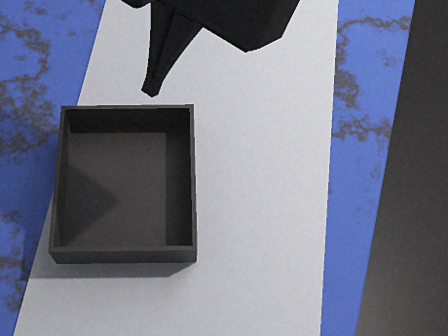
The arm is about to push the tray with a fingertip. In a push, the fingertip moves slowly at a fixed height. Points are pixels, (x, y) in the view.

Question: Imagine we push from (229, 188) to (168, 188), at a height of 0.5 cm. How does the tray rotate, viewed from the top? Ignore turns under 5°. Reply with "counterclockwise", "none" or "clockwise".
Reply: none

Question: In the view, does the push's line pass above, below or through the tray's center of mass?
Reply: Through it

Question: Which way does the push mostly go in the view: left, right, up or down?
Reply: left
